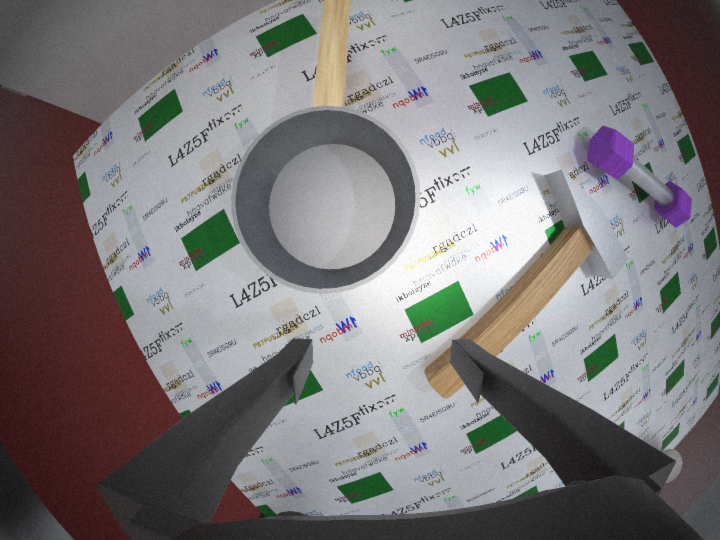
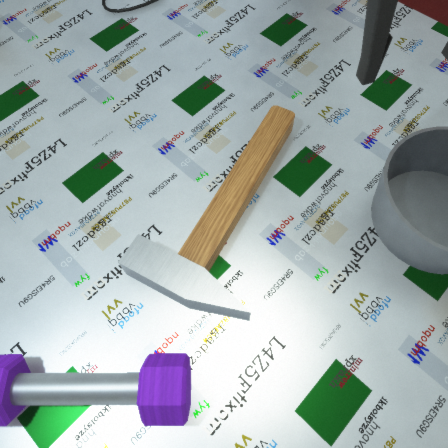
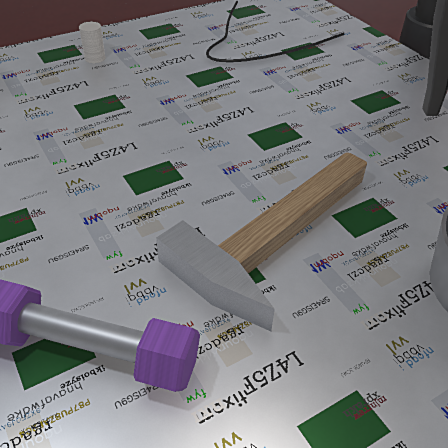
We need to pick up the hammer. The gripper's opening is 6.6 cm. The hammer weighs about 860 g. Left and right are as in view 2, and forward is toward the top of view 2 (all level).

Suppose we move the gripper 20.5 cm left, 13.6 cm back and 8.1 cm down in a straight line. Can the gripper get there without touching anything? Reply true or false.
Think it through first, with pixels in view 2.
Path of the gripper's tip: (408, 67) to (154, 266)
Height above the table: 13.3 cm to 5.2 cm
Nothing is in the way.
Answer: true
